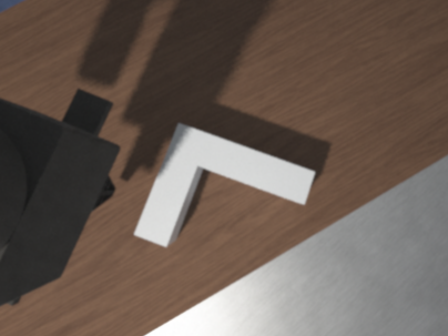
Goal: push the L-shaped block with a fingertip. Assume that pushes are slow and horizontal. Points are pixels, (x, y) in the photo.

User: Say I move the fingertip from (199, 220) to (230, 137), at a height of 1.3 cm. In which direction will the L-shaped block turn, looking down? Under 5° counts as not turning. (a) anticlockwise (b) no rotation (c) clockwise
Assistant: b
